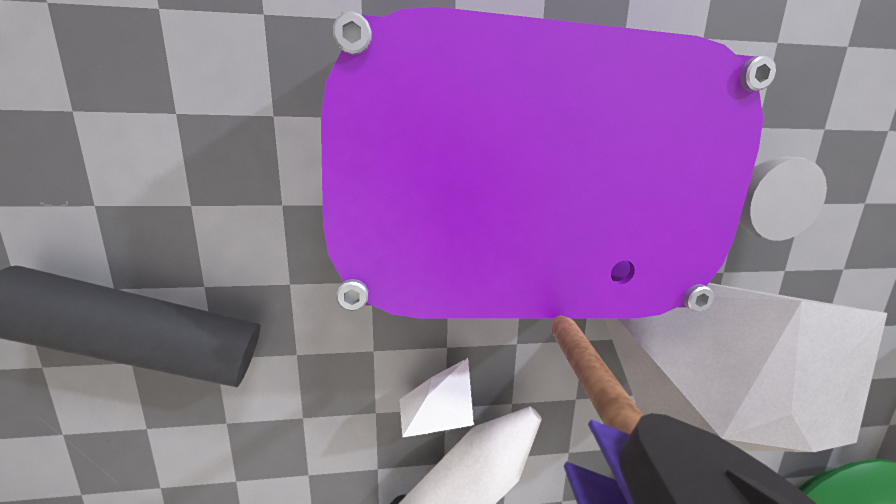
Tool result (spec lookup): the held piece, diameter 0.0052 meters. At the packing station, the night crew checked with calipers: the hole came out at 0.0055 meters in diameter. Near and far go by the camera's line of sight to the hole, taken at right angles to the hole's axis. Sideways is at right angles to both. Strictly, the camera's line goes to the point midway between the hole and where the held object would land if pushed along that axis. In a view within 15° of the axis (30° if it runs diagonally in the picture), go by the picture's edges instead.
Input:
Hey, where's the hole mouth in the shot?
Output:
(622, 272)
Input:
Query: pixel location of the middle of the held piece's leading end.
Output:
(560, 322)
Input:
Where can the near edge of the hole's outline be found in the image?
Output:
(614, 265)
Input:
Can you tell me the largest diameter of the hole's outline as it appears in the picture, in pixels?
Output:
26
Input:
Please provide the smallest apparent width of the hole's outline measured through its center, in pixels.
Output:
21
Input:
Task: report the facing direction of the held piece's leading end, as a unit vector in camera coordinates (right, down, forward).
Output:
[0.00, -0.24, 0.97]
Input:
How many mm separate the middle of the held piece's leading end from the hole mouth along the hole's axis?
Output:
1.4 mm
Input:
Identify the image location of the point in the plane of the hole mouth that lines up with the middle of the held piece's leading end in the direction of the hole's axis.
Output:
(557, 319)
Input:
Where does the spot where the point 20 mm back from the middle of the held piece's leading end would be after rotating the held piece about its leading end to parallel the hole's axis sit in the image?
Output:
(605, 376)
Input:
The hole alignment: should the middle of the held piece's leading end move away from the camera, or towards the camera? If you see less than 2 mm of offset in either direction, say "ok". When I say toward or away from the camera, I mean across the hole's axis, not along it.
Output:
Away
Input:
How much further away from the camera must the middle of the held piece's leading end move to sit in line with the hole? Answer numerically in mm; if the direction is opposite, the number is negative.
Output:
3.5
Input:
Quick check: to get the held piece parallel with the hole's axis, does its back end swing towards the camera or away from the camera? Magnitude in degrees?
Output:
8° away
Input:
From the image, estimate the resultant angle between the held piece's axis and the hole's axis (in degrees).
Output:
8
